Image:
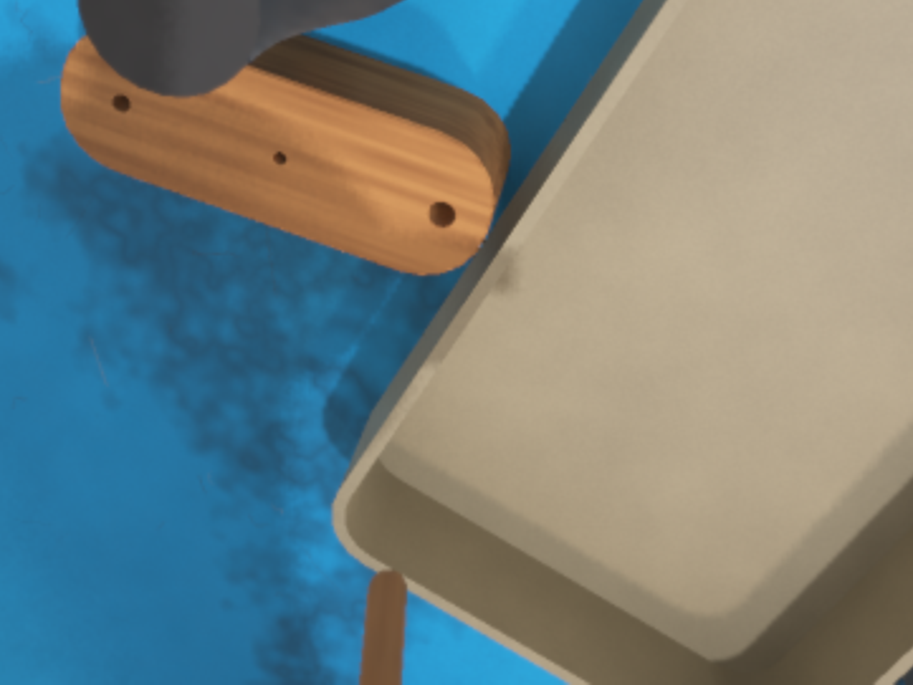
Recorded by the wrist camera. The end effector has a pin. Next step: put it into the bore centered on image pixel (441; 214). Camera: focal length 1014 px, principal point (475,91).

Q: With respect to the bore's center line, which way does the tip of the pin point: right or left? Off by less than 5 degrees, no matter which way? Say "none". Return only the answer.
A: Left
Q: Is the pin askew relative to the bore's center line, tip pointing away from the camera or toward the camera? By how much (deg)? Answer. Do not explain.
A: Toward, 11 degrees
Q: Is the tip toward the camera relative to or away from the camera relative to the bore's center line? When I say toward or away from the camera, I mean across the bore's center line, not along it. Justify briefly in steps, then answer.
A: Tip at (388,572), bore at (441,214)
Gap along the axis ≈ 61.9 mm
Pushed straight in, it lands at (475,298)
Its miss has a component of 66.1 px away from the camera
Scale that way ≈ 5.18 px/mm
Offset = 66.1 / 5.18 = 12.8 mm
Final answer: Away
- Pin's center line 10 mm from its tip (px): (382,661)
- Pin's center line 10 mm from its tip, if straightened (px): (366,645)
